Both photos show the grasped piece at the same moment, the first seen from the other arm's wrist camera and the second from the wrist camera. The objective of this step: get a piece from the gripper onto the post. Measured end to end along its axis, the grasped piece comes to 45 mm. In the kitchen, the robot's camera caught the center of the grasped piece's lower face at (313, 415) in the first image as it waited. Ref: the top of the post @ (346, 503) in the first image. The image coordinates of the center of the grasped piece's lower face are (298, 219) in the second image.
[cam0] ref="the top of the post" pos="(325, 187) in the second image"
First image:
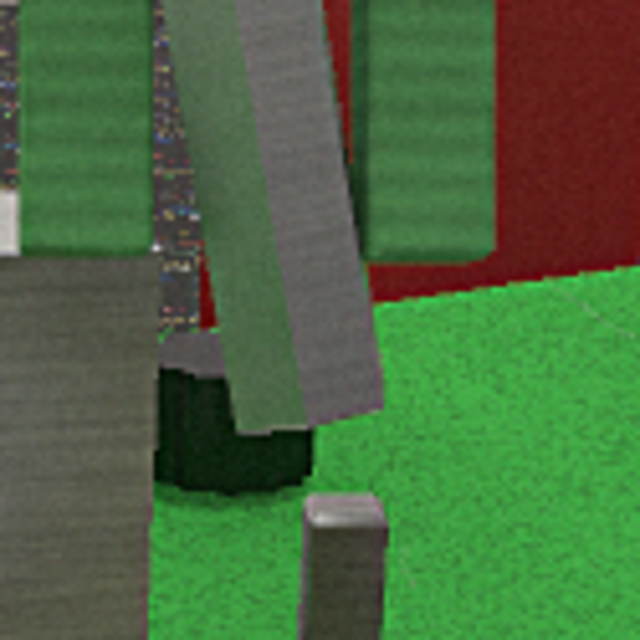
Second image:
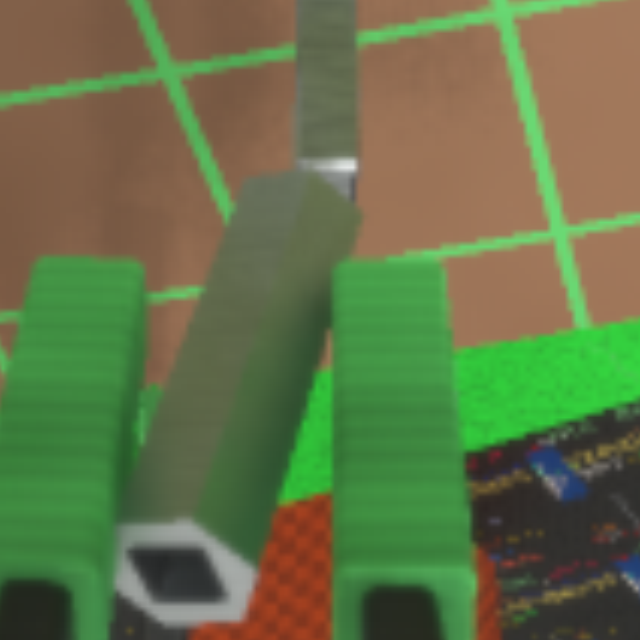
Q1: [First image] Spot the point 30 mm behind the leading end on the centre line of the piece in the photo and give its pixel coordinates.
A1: (249, 41)

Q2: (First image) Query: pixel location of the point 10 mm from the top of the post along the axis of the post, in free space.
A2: (353, 384)

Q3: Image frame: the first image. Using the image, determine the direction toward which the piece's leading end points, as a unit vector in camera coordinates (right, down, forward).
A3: [0.18, 0.97, 0.18]

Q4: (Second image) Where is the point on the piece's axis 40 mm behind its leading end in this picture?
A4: (194, 525)

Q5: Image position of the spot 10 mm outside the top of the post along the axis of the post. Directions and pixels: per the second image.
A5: (325, 265)

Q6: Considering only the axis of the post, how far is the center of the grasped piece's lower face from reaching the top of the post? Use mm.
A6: 7 mm

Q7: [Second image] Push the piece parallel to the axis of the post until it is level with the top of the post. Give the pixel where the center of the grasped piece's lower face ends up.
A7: (298, 168)

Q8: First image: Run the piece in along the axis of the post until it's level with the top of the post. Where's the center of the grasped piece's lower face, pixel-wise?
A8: (309, 492)

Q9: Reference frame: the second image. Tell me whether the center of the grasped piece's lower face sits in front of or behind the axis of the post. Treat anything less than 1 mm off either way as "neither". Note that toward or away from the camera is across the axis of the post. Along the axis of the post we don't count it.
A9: In front

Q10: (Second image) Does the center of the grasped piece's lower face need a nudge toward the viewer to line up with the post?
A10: No

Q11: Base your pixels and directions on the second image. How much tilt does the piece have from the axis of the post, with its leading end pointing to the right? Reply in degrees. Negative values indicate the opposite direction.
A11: 11.3

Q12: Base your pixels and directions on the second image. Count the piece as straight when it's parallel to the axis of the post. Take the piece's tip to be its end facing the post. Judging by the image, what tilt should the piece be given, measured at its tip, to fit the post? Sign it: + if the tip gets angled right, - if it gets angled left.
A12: -11.3°

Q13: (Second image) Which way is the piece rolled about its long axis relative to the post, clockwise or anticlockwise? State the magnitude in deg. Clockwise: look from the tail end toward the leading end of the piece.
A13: Anticlockwise, 22.0 deg

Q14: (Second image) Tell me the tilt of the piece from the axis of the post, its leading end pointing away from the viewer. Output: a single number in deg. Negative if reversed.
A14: 10.1

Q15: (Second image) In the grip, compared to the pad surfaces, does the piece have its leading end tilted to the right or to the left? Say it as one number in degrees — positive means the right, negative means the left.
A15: 11.3

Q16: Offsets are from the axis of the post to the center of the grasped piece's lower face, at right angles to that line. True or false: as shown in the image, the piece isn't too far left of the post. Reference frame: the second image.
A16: False

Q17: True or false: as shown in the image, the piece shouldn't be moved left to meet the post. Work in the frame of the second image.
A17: True

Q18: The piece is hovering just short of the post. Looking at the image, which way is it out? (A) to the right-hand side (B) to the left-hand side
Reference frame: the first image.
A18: B

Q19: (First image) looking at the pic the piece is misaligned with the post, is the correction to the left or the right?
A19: to the right
